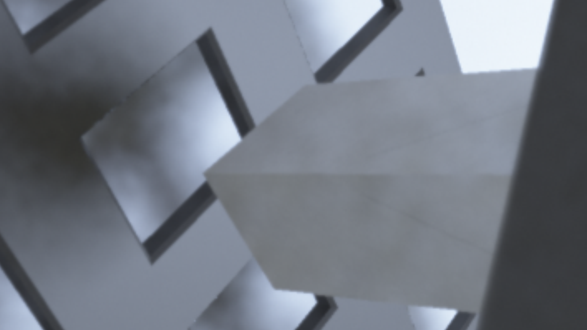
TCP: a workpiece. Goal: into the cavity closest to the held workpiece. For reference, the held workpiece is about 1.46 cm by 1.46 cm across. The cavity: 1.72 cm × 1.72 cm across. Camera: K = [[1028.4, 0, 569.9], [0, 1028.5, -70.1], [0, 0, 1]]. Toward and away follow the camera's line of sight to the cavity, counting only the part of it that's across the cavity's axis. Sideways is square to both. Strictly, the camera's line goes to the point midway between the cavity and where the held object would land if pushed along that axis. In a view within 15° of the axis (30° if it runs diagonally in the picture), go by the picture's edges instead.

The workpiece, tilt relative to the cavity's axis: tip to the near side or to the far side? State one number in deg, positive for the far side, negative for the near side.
13
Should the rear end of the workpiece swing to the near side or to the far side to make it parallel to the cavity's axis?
far side
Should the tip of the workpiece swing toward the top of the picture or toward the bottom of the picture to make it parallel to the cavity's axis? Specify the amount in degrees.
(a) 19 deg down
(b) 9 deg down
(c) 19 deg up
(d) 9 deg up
d
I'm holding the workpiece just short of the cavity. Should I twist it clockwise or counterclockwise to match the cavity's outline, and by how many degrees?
Counterclockwise, 4 degrees.
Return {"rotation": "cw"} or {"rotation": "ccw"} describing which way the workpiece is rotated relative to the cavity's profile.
{"rotation": "cw"}
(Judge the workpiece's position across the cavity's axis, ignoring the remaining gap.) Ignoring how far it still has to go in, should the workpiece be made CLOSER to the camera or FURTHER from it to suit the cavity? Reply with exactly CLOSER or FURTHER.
CLOSER
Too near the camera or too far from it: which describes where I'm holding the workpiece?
Too far from it.
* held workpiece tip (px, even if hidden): (286,184)
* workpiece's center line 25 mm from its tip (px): (459,186)
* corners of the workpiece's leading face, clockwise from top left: (206,174), (299,93), (355,193), (271,280)
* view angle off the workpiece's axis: 37 deg
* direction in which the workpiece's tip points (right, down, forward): [-0.79, 0.14, 0.60]
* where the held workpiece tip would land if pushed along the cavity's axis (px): (199,159)
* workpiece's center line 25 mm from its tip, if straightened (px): (485,241)
